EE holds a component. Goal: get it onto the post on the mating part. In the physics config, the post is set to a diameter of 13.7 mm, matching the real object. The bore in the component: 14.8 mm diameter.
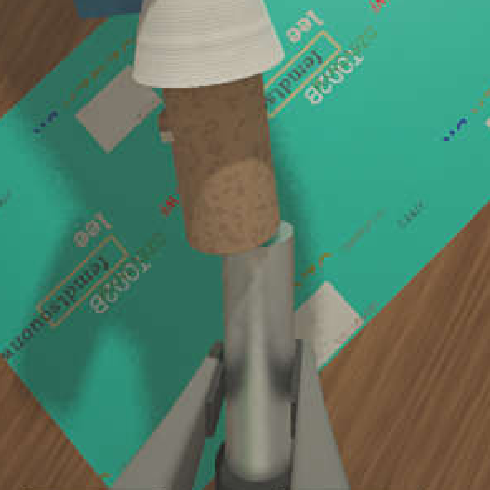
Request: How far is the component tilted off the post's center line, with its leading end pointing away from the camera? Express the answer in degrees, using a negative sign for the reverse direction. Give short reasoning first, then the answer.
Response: If it were straight, the component would be seen about 67° from end-on
It's seen about 60° from end-on
Its rear end leans 67 - 60 = 7° closer to the camera, so its leading end points farther from the camera
Final answer: 7
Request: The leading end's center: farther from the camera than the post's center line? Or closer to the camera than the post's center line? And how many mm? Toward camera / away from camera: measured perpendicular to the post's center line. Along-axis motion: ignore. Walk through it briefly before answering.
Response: Leading end at (234, 228), post at (258, 231)
Gap along the axis ≈ 1.5 mm
Pushed straight on, it lands at (234, 236)
Its miss has a component of 3.5 px closer to the camera
Scale that way ≈ 2.2 px/mm
Offset = 3.5 / 2.2 = 1.6 mm
Final answer: Closer, 1.6 mm
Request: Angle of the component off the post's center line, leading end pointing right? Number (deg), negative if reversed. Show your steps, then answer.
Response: Leading end at (234, 228)
30 mm back along its center line: (212, 78)
If it were straight, that would be at (231, 72)
The difference has a component of 18.7 px left
At about 5.57 px/mm, that's 18.7 / 5.57 = 3.4 mm
Its rear end leans asin(3.4 / 30) = 7° that way, so its leading end points right
Final answer: 7
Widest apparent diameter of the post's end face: 71 px
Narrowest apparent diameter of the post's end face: 30 px
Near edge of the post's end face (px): (258, 247)
